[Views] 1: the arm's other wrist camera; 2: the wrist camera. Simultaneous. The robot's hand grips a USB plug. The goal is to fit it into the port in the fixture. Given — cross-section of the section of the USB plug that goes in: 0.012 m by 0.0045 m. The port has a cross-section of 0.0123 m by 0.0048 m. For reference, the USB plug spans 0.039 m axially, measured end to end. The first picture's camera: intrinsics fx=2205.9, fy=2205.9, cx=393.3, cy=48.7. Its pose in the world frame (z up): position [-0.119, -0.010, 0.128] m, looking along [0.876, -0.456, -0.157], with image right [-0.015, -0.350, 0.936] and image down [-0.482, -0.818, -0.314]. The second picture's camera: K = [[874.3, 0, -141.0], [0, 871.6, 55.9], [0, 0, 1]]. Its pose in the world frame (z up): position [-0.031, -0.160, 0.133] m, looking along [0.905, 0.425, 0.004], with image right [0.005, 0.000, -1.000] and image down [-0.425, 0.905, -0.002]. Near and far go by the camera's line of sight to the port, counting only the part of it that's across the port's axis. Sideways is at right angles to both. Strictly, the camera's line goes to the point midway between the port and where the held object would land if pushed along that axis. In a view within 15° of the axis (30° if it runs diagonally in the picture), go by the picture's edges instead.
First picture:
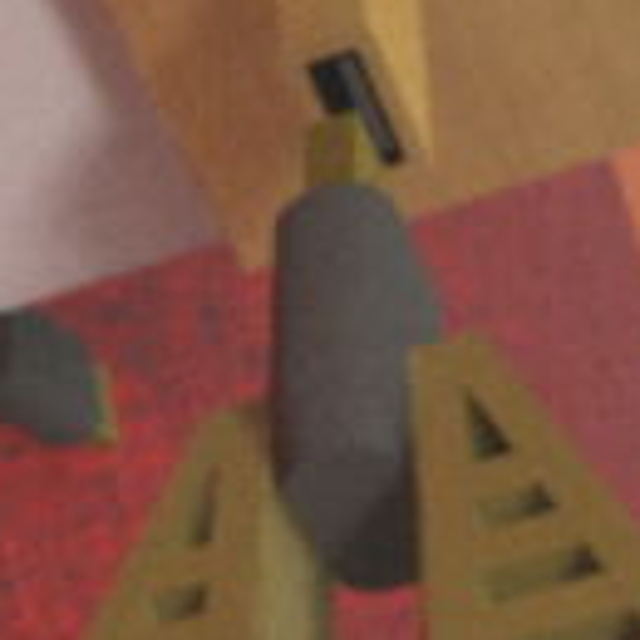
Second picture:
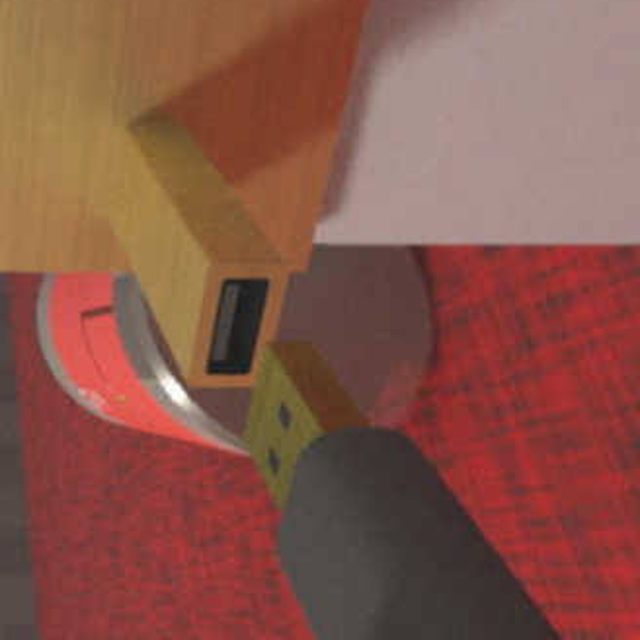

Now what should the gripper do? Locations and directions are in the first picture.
It's lined up and straight, so slide it straight in.
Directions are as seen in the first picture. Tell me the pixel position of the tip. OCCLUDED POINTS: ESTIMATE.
(356, 176)
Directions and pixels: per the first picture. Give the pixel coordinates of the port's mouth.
(356, 114)
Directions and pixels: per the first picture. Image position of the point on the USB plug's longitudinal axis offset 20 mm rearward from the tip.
(360, 335)
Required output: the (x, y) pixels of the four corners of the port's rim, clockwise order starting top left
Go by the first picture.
(301, 64), (356, 46), (409, 162), (355, 179)
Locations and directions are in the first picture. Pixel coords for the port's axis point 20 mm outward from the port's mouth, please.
(361, 259)
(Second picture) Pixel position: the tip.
(276, 391)
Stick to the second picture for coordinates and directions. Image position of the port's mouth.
(236, 328)
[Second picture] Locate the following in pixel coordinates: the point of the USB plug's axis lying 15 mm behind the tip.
(361, 532)
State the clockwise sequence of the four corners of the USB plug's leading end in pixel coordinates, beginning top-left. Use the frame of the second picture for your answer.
(263, 339), (312, 339), (288, 439), (241, 439)
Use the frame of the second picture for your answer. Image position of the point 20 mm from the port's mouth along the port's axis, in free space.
(333, 490)
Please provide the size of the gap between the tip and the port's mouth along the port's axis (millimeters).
9
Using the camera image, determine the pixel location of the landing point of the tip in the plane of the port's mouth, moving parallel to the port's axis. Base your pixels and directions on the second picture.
(238, 327)
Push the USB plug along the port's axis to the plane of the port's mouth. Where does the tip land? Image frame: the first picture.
(354, 114)
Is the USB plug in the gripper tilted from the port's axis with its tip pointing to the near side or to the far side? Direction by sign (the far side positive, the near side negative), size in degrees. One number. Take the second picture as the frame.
0
